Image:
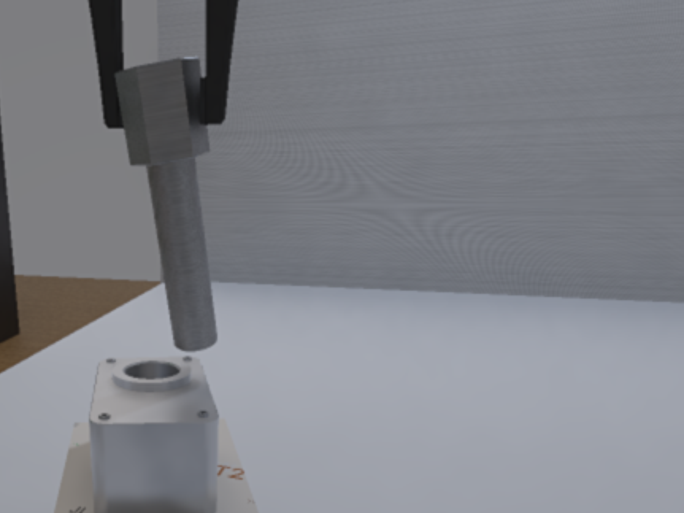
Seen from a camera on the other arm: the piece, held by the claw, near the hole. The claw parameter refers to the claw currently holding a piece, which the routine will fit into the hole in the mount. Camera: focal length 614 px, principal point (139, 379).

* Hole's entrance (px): (151, 369)
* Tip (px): (196, 344)
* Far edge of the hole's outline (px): (152, 361)
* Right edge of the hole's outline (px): (179, 369)
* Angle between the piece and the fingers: 9.6°
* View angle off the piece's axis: 68.7°

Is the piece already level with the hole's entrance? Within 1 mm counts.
No
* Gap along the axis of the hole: 10.3 mm
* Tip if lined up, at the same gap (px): (151, 345)
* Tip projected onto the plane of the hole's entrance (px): (196, 368)

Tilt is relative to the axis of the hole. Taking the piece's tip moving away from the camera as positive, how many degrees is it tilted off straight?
5.1°

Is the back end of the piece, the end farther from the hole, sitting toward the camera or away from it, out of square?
Toward the camera

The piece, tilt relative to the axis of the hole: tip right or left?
Right

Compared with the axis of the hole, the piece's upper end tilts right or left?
Left

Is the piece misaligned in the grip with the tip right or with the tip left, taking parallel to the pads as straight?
Right
